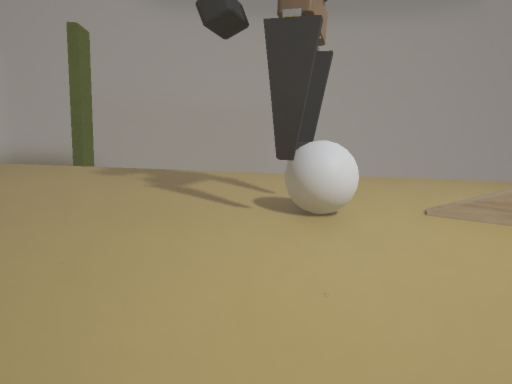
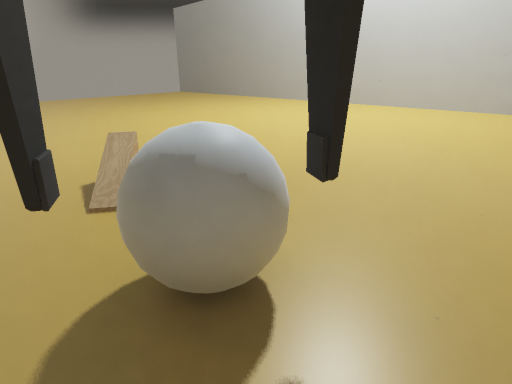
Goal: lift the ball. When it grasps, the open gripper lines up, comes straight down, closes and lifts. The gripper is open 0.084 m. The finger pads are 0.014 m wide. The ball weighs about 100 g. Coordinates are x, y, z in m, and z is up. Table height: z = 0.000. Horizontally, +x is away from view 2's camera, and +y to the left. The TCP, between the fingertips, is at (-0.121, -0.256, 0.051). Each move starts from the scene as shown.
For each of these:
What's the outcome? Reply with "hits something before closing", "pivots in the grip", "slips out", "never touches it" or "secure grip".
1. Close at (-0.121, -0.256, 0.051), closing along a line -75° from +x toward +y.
slips out
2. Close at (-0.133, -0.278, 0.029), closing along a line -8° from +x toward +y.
hits something before closing
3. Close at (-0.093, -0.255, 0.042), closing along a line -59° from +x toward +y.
secure grip
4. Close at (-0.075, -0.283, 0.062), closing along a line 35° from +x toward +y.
never touches it
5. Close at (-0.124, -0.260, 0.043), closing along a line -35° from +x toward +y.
hits something before closing
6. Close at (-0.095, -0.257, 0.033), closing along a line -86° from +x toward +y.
secure grip
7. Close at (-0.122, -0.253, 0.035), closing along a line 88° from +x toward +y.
slips out
